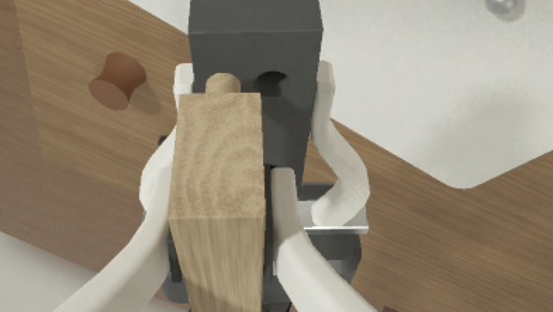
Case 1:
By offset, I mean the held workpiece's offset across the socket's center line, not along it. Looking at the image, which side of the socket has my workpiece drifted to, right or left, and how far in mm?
Left, 11.3 mm

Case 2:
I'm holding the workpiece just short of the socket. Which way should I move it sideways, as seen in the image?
Right.

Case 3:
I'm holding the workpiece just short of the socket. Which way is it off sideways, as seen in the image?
Left.

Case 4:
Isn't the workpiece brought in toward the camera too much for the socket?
Yes

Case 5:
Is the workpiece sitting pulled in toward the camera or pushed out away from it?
Pulled in toward the camera, 5.5 mm.

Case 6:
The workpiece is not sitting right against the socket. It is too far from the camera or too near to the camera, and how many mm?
Too near to the camera, by 5.5 mm.

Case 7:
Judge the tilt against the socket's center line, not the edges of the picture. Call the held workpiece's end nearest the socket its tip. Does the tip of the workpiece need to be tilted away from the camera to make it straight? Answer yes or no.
no

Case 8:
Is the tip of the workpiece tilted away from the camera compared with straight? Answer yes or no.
yes

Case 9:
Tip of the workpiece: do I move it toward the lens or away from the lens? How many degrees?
Toward the lens, 2°
